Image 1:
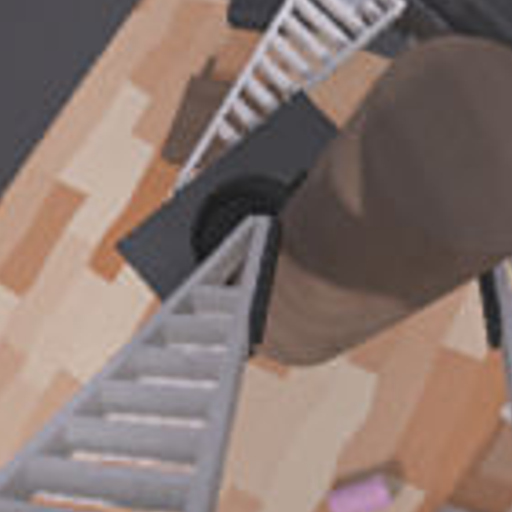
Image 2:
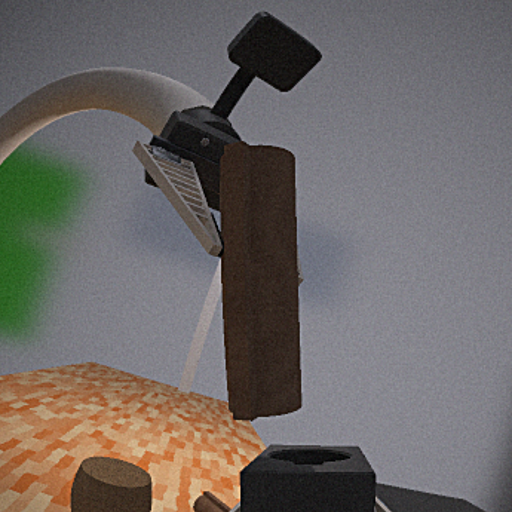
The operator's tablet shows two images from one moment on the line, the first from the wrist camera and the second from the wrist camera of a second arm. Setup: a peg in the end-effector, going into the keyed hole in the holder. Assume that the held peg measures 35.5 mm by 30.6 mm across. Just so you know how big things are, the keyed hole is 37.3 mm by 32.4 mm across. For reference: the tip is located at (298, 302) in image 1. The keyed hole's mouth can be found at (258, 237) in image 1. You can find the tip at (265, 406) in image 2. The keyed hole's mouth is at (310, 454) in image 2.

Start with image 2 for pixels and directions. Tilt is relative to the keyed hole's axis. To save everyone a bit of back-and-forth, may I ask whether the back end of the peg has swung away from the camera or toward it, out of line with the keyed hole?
Toward
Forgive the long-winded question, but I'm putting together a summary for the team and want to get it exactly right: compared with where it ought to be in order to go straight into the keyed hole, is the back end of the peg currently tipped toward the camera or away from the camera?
Toward
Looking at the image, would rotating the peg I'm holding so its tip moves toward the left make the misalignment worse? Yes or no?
No
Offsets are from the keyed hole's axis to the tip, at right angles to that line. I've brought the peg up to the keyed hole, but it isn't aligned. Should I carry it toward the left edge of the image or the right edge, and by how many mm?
The right edge, 18.5 mm
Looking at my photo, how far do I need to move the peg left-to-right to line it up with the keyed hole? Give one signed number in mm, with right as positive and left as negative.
+18.5 mm
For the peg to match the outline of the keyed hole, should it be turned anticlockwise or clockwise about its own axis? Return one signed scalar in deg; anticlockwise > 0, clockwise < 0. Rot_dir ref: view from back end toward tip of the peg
16
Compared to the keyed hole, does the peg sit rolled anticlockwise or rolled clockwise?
Clockwise
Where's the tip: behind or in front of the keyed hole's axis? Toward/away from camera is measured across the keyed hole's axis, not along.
Behind
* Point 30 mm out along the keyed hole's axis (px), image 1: (258, 219)
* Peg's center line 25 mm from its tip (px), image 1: (326, 278)
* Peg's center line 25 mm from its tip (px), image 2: (262, 346)
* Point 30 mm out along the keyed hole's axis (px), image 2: (310, 380)
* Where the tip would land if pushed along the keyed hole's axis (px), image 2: (265, 451)
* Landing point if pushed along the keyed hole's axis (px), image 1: (295, 307)
